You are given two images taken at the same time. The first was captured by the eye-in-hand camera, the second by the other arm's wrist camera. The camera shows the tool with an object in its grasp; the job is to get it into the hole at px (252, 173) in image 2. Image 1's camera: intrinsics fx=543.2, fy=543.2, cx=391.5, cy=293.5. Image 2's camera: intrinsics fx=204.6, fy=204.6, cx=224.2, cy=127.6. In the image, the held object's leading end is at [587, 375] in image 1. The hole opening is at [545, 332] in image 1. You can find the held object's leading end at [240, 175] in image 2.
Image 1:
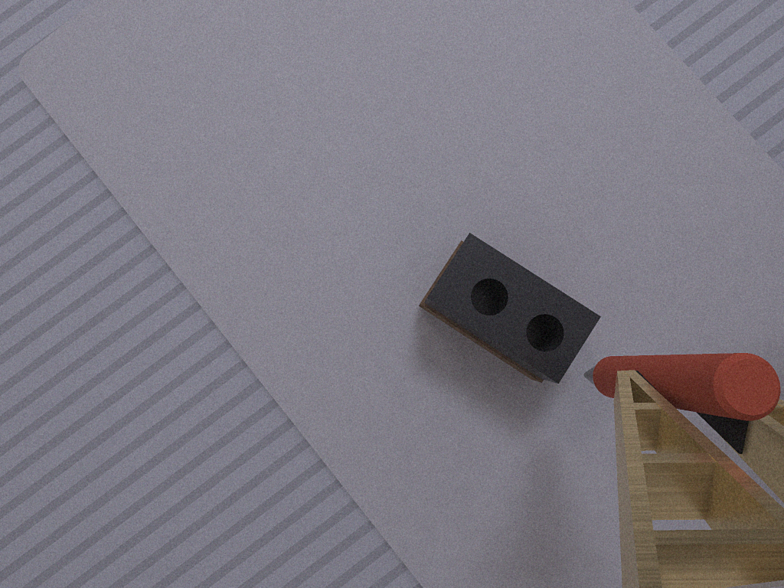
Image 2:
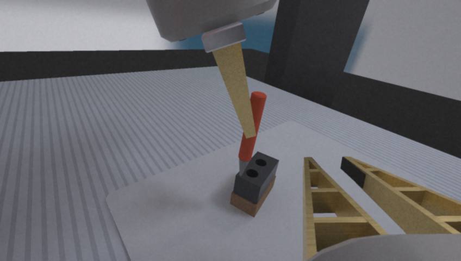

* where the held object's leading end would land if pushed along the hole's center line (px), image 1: [580, 373]

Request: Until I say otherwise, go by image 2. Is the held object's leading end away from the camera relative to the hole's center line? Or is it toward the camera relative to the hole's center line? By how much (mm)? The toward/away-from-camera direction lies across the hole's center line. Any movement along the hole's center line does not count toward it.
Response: 13.7 mm toward

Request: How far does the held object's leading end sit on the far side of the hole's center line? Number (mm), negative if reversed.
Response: -13.7
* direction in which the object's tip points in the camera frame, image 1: [0.01, 0.12, 0.99]

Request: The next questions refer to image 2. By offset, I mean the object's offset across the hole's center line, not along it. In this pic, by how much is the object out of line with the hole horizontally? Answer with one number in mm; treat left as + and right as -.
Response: +10.2 mm

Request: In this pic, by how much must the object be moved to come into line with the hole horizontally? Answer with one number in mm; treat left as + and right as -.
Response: -10.2 mm
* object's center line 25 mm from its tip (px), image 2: [245, 152]
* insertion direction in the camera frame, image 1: [0.02, 0.08, 1.00]

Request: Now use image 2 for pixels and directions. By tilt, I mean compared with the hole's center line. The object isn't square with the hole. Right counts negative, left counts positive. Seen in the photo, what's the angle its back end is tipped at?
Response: -3°

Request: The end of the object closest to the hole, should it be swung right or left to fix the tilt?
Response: It should be swung right.
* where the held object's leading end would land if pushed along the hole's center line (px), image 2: [239, 180]
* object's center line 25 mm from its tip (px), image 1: [620, 377]
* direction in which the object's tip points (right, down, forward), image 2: [-0.13, 0.86, 0.49]
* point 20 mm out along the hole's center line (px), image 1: [563, 332]
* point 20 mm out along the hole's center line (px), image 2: [255, 156]

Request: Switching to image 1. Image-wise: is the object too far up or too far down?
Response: Too far down

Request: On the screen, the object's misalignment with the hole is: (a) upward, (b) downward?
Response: (b) downward

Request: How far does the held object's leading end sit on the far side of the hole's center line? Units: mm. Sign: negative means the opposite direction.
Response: +12.2

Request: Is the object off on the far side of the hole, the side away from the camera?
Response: Yes
